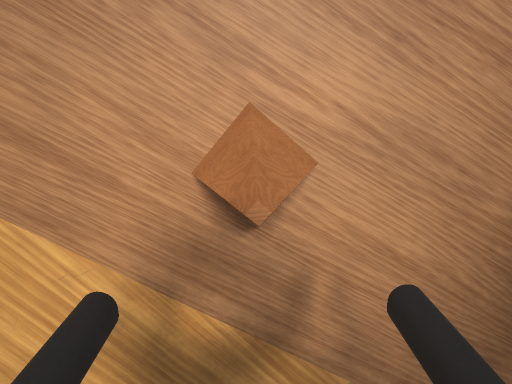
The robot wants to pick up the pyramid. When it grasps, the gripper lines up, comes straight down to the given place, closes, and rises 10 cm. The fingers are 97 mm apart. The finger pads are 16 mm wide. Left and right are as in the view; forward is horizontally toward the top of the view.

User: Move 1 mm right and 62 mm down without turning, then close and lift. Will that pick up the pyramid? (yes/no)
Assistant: no
